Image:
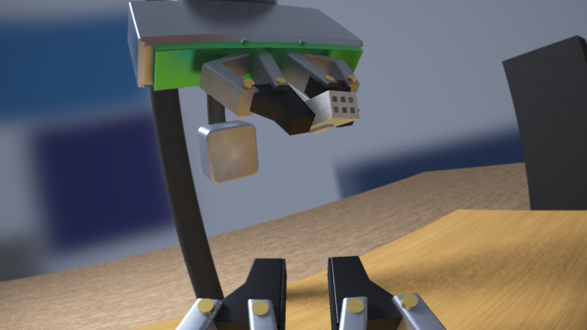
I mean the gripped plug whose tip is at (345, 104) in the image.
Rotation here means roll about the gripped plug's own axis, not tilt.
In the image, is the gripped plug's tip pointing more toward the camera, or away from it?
Toward
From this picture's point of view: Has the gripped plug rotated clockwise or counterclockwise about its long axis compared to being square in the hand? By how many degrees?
Clockwise, 7°
